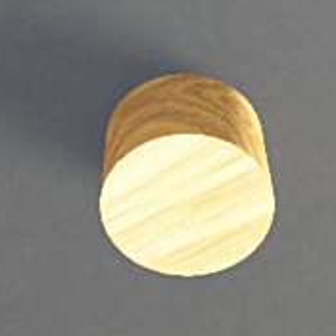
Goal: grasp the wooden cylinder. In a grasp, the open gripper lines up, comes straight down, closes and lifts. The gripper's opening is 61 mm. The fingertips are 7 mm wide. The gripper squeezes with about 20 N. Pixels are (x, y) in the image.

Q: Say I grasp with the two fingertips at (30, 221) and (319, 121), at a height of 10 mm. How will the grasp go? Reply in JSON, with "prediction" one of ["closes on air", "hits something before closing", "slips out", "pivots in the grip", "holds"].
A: {"prediction": "holds"}
